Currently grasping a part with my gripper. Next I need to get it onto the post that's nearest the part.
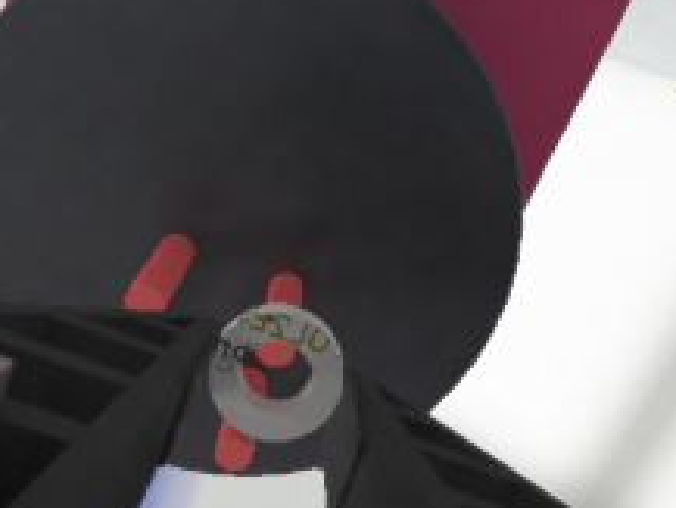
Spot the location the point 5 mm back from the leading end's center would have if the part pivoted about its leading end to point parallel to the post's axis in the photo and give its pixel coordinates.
(274,383)

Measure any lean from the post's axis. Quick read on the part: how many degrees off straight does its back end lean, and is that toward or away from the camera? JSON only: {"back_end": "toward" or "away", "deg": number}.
{"back_end": "toward", "deg": 11}

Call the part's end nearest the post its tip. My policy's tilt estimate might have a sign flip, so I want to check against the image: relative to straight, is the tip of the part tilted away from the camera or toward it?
The tip is tilted away from the camera.

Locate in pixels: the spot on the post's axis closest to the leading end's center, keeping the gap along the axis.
(271,369)

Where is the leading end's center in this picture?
(277,366)

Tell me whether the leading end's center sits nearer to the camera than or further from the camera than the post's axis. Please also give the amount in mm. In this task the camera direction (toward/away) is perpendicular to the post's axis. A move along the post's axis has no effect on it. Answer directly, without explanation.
nearer, 0.8 mm

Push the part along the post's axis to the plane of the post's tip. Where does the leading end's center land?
(281,345)

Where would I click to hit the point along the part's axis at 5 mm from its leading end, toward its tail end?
(275,377)

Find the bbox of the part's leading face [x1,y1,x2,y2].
[213, 303, 341, 426]

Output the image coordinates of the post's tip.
(275,349)

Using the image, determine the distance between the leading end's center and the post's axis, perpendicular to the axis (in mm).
1.1 mm

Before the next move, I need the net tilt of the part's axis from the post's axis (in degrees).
11 degrees
